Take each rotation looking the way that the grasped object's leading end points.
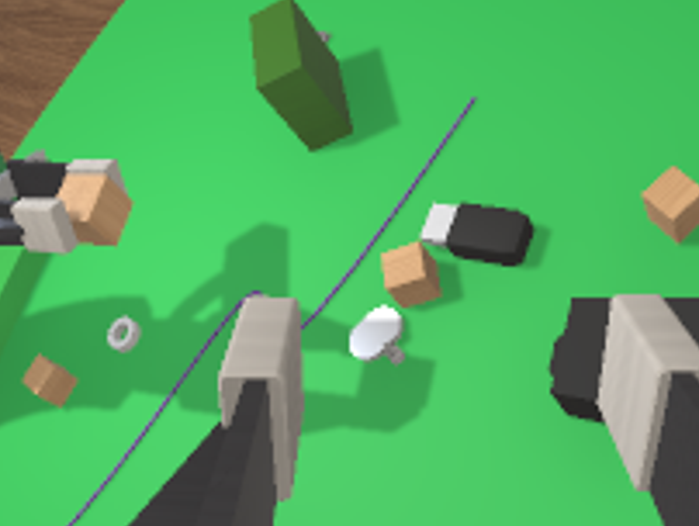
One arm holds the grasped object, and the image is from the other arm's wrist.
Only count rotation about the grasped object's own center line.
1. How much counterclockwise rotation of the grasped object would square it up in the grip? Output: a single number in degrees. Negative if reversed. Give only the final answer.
31

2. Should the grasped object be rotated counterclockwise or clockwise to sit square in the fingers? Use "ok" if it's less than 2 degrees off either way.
Counterclockwise
